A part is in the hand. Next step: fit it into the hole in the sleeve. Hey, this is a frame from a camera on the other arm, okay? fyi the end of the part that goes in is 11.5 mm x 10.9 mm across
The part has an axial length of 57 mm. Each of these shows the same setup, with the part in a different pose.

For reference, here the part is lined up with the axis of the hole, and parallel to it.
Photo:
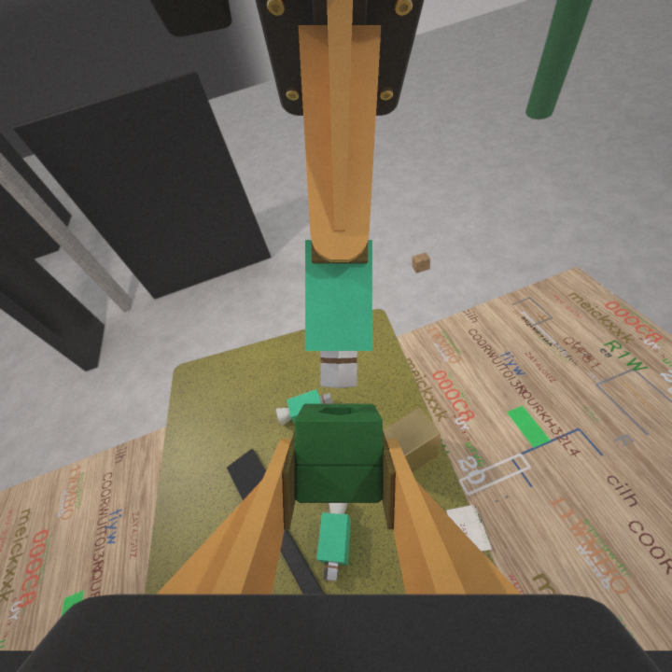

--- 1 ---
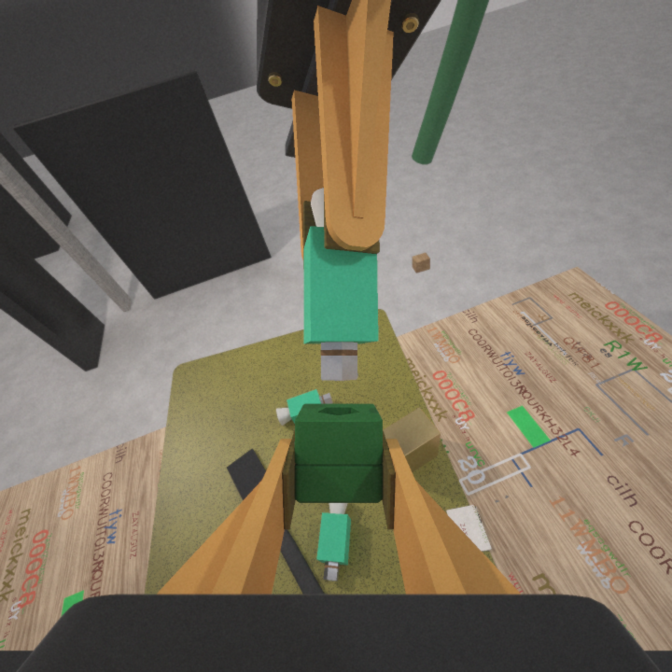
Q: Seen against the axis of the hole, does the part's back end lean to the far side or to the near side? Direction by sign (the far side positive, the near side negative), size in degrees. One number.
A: 3
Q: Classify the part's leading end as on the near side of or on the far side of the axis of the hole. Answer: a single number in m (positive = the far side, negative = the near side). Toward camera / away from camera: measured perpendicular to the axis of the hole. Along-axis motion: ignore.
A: -0.0037
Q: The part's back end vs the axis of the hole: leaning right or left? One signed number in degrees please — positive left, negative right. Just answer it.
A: 0

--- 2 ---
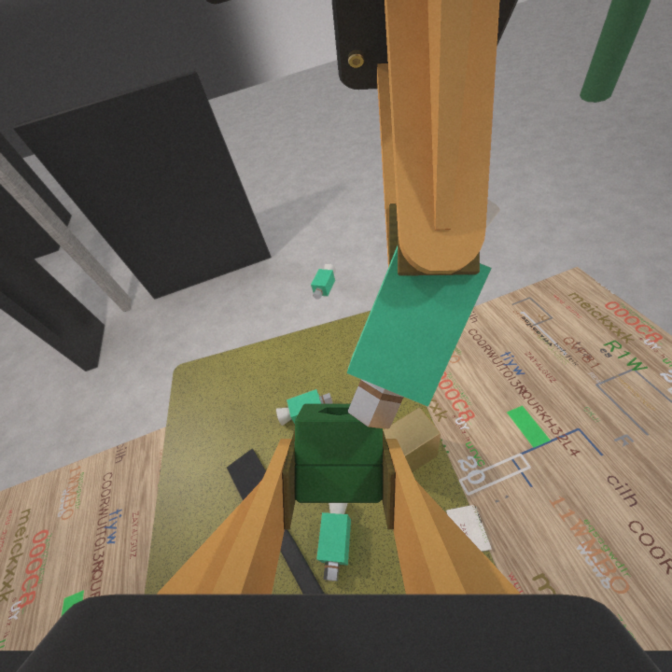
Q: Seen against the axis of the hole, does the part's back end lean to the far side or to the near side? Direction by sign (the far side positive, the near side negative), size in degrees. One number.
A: -9
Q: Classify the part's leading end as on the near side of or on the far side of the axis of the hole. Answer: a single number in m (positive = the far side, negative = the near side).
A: -0.0212
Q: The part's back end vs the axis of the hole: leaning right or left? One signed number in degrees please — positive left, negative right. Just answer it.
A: -22

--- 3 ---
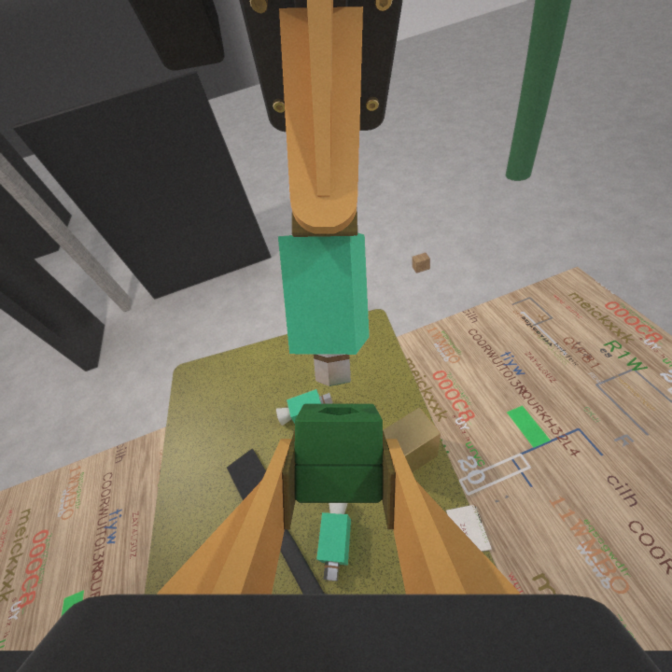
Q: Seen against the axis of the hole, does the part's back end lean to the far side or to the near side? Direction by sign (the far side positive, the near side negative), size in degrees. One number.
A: -13
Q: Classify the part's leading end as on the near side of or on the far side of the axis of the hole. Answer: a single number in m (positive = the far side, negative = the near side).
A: -0.0018
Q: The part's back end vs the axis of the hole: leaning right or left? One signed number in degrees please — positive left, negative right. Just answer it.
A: 4
